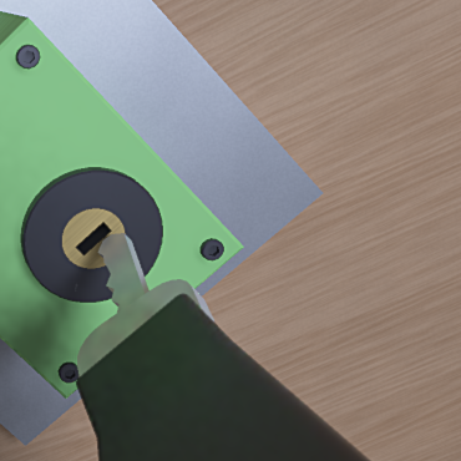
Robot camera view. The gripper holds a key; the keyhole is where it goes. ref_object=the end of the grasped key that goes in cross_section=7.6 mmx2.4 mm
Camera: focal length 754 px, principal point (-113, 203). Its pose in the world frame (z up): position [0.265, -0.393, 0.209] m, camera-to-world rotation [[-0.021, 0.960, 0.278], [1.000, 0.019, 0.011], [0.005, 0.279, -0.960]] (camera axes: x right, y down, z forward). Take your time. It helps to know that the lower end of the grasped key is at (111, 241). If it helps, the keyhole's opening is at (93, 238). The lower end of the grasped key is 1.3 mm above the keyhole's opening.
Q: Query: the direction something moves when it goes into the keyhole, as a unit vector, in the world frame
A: [0.00, 0.00, -1.00]
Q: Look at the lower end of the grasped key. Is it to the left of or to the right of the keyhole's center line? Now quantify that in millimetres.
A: Right, 3.4 mm
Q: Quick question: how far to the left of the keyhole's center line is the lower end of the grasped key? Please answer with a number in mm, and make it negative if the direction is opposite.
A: -3.4
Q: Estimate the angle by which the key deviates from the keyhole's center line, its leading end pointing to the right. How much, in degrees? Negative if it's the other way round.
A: 8
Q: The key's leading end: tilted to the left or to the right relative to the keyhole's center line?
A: Right
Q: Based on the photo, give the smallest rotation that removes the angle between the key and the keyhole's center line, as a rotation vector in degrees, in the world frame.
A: [-8, -8, 0]
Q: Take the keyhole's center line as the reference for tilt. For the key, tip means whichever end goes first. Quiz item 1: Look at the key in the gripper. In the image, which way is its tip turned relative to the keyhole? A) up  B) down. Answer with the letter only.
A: A
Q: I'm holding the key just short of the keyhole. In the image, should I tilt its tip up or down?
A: Down
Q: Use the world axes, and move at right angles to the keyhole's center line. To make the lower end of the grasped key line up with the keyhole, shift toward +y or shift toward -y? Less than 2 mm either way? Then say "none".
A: -y
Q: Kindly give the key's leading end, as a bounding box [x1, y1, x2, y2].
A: [103, 234, 119, 248]
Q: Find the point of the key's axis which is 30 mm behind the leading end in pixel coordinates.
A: (134, 317)
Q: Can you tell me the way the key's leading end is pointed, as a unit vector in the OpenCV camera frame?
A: [0.13, -0.41, 0.90]
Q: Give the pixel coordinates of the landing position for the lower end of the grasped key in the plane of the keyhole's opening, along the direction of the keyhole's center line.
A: (109, 239)
